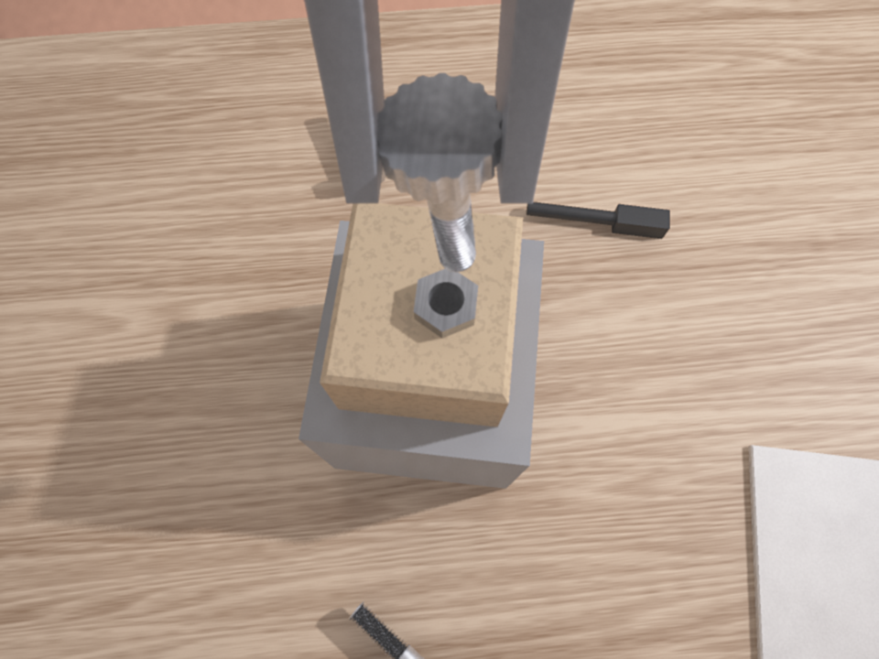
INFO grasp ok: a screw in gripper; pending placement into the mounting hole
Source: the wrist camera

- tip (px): (457, 256)
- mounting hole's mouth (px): (446, 298)
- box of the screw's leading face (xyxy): [439, 240, 475, 272]
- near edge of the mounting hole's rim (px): (445, 315)
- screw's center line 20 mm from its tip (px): (450, 207)
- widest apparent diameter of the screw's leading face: 36 px
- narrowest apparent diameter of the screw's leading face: 32 px
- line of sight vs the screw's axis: 26 deg
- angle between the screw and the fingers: 26 deg
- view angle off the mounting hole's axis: 23 deg
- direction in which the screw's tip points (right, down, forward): [0.09, 0.33, 0.94]
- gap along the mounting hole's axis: 26.4 mm
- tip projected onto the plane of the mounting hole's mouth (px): (454, 302)
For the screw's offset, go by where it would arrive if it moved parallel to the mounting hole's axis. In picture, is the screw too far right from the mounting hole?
Yes
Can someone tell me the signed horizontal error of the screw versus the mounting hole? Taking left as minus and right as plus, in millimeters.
+2.2 mm
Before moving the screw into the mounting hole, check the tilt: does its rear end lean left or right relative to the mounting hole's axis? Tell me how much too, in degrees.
left, 5 deg
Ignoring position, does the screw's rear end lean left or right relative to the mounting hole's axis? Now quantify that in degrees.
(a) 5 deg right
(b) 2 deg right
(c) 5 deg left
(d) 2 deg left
c
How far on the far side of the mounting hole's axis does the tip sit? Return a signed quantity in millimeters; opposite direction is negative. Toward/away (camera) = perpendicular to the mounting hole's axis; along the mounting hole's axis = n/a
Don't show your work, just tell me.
-1.1
